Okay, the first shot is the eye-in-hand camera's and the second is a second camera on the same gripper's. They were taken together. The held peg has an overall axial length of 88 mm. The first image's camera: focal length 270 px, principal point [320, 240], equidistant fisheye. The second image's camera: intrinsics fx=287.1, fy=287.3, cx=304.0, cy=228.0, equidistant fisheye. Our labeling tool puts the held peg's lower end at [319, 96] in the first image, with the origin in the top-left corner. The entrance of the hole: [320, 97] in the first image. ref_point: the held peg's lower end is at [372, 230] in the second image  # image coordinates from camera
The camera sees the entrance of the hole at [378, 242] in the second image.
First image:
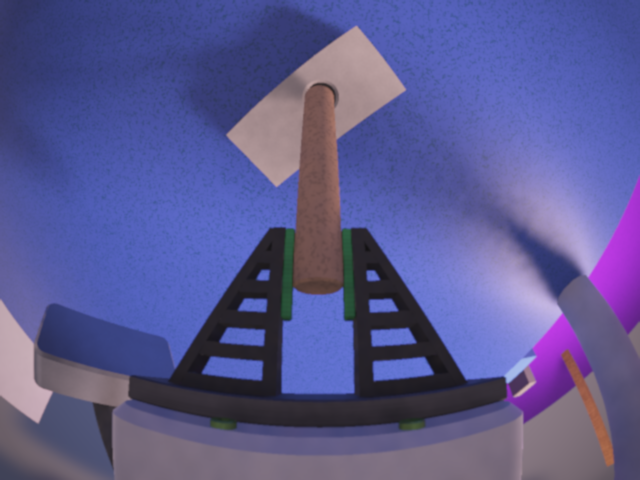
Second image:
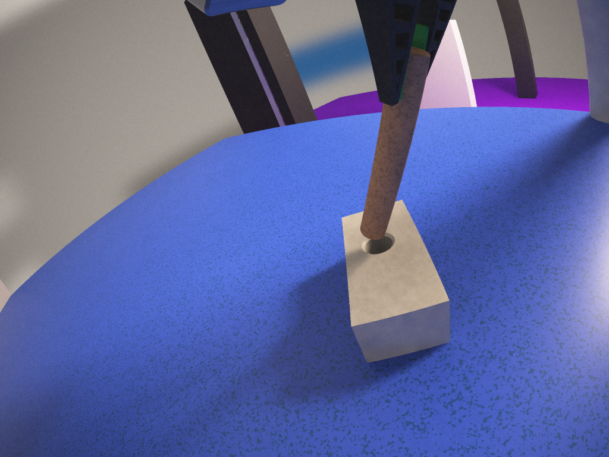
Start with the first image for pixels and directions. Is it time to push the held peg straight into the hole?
Not yet. Tilt the held peg's back end 27.3 deg toward the top of the picture, pivoting on its tip. Then push it straight in.
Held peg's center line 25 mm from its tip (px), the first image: [318, 129]
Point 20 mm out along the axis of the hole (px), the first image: [320, 100]
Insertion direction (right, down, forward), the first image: [0.02, -0.56, 0.83]
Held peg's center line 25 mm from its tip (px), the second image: [382, 193]
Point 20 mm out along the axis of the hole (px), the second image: [368, 210]
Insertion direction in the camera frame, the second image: [0.36, 0.80, 0.48]
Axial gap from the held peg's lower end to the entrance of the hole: 8.3 mm
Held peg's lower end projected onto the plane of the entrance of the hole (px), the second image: [376, 243]
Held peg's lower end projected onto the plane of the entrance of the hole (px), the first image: [319, 95]
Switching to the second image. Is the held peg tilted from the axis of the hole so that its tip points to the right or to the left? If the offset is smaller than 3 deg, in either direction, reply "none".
Left
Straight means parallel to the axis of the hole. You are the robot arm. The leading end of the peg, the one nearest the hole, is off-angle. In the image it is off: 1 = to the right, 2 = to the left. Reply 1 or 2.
2
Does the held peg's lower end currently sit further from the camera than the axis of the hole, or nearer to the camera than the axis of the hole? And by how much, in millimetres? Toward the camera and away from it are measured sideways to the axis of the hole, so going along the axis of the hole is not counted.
0.1 mm nearer
